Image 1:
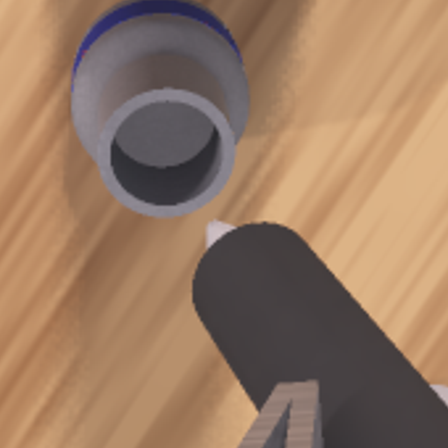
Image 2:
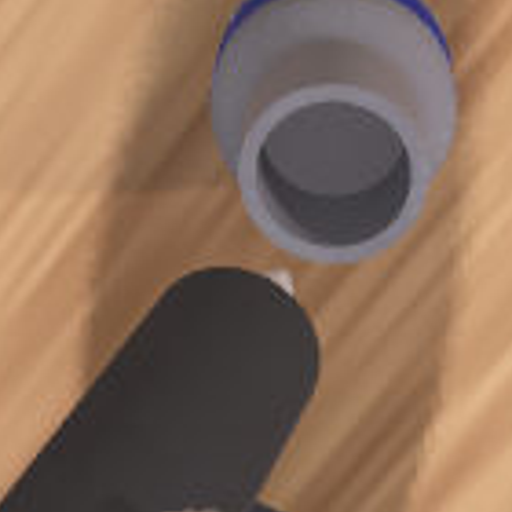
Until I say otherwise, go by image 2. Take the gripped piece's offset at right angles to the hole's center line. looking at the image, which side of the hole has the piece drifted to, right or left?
left
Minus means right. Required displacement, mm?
-4.7 mm
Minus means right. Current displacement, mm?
4.7 mm
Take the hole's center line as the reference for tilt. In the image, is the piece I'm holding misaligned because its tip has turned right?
Yes
